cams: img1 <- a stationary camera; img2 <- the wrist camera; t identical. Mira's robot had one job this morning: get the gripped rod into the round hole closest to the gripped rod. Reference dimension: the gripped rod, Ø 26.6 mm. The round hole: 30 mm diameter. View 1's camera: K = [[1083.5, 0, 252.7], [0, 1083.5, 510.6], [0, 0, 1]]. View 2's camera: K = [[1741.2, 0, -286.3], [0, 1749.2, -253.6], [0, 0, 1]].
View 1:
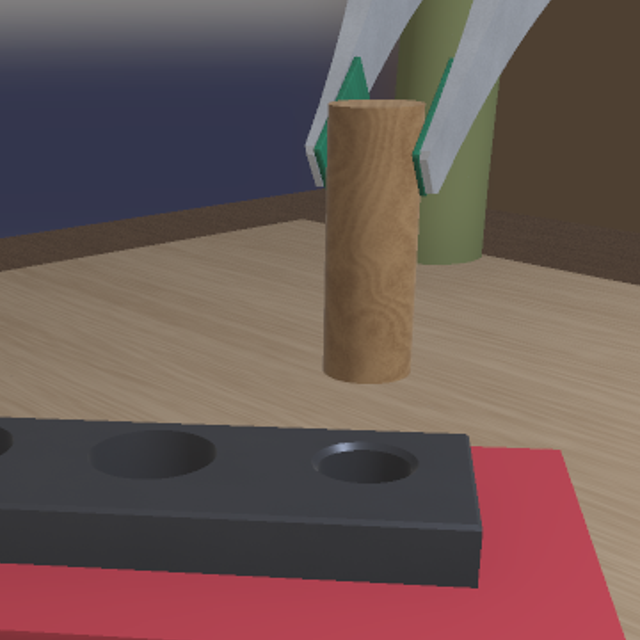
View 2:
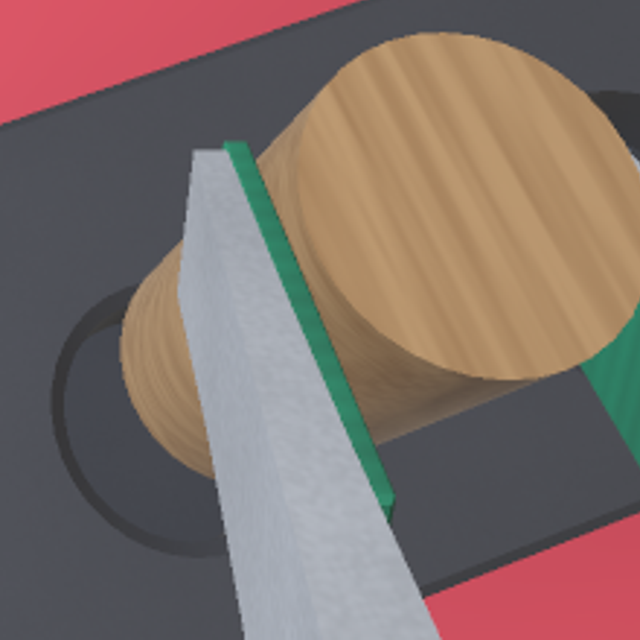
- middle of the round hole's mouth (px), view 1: [364, 461]
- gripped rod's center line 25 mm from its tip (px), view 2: [294, 321]
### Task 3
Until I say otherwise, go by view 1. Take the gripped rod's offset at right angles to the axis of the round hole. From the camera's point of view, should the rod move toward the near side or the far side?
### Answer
Toward the far side.
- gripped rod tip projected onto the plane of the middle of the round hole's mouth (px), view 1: [363, 463]
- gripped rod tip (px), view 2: [236, 361]
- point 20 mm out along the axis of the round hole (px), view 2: [217, 391]
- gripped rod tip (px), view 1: [366, 370]
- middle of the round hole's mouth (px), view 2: [181, 414]
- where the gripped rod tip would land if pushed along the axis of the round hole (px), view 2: [180, 400]
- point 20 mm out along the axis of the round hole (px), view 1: [367, 402]
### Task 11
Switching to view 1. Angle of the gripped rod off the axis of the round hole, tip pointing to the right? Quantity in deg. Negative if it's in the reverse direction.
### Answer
0
